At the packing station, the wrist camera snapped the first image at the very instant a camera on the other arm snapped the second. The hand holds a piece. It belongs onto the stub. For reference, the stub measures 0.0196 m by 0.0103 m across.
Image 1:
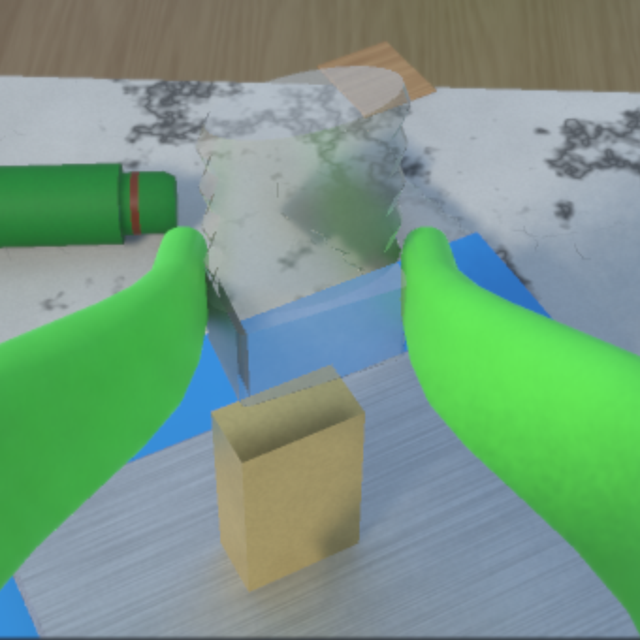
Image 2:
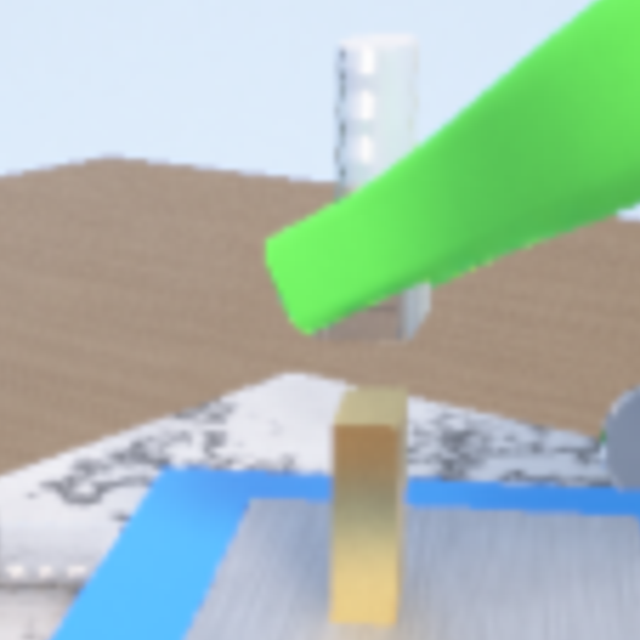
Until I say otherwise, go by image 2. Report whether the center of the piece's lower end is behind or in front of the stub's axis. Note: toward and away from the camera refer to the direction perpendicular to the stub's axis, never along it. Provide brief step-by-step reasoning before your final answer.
Image 2: bottom at [373, 323], stub at [371, 405]
Image 1: bottom at [305, 346], stub at [288, 412]
Let g be the gap along the axis, d the offset away from image 2's camera, and s the offset to the right in image 2
s ≈ 0.1 mm
In image 2 it looks 12.9 mm out along the axis: 0.95 g + 0.3 d = 12.9
In image 1 it looks 2.5 mm across the axis (right is positive): 0.85 d + 0.52 s = 2.5
Solving: g = 12.7 mm, d = 2.9 mm
=> behind
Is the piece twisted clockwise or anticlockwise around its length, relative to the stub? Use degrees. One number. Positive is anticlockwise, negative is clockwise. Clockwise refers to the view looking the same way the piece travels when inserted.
-5
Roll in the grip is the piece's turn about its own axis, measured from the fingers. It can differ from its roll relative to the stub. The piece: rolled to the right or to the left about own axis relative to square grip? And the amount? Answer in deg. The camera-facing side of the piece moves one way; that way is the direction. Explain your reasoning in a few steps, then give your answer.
Across its bottom, its midline runs from [328, 321] to [419, 326]
Square in the fingers, that would run from [335, 317] to [413, 330]
So it's rolled about 22° to the right
=> right, 22°
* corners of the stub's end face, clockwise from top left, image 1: [210, 411], [331, 364], [365, 412], [241, 463]
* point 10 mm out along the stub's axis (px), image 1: [287, 366]
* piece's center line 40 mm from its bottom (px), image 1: [305, 120]
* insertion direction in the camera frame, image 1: [0.00, 0.70, 0.72]
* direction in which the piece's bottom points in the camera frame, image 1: [0.00, 0.70, 0.72]
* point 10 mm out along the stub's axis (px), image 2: [372, 344]
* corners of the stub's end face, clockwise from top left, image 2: [346, 386], [408, 389], [399, 426], [331, 423]
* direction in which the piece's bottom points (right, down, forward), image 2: [0.02, 0.94, 0.35]
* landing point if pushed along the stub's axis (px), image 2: [372, 400]
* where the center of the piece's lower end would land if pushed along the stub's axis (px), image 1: [305, 404]
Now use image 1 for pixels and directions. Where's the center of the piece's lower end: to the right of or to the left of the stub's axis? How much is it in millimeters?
right, 2.5 mm
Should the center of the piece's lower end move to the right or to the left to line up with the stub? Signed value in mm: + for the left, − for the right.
2.5
